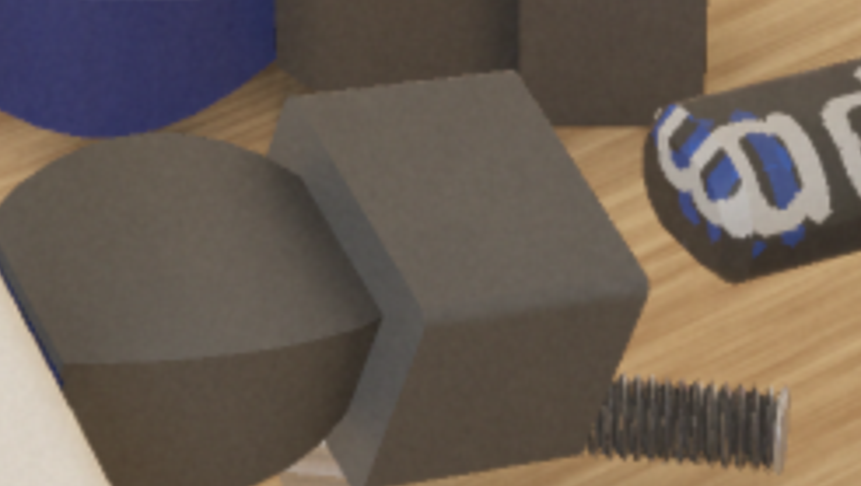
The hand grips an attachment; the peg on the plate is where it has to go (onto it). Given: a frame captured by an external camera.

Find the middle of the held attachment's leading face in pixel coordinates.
(546, 262)

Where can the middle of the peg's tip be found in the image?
(682, 199)

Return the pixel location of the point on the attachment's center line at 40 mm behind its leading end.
(147, 320)

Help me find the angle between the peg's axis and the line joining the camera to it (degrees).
66°

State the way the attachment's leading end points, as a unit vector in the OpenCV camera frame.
[0.83, -0.13, 0.54]

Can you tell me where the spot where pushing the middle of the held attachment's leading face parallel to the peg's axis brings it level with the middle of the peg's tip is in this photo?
(682, 227)

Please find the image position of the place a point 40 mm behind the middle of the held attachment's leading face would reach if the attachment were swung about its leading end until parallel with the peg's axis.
(133, 368)

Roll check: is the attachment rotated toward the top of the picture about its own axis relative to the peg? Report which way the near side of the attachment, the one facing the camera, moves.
no

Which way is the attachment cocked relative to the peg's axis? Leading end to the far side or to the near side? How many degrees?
far side, 8°

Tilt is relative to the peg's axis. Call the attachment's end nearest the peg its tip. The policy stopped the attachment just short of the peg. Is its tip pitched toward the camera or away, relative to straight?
Its tip is pitched away from the camera.

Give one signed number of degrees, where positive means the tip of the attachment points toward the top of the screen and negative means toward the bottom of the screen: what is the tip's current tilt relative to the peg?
-5

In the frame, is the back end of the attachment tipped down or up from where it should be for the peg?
up

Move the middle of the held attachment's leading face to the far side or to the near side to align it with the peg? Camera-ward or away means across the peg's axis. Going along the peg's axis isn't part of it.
near side

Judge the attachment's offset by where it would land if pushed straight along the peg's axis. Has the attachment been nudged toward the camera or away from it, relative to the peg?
Away from it
